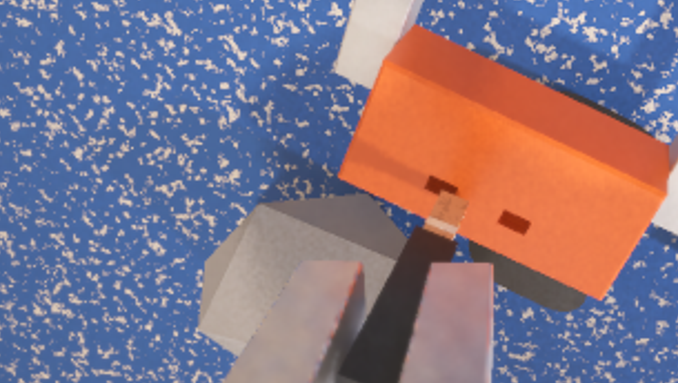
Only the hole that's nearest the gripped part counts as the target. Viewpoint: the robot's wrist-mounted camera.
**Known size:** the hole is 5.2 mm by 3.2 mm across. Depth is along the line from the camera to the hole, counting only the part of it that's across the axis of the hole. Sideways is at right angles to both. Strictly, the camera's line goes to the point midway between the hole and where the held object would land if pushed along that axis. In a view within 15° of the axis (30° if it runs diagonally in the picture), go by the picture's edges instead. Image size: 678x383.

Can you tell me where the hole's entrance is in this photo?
[441, 188]
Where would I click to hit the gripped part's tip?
[453, 202]
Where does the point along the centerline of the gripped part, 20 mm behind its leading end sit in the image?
[414, 284]
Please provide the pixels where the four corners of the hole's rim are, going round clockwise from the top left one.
[430, 174], [458, 187], [451, 201], [423, 188]
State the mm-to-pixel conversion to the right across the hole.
6.0
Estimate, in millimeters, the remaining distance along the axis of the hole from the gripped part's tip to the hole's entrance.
1 mm
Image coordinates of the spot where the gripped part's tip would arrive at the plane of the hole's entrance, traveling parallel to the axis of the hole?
[455, 197]
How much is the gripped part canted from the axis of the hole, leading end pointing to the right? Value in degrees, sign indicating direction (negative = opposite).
0
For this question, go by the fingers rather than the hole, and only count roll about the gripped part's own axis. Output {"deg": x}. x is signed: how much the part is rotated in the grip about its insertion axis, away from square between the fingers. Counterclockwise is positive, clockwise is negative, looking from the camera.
{"deg": -19}
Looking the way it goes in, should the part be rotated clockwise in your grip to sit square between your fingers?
No
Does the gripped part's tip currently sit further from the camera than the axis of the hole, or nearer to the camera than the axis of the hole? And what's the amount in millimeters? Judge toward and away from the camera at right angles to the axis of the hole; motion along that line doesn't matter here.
0 mm
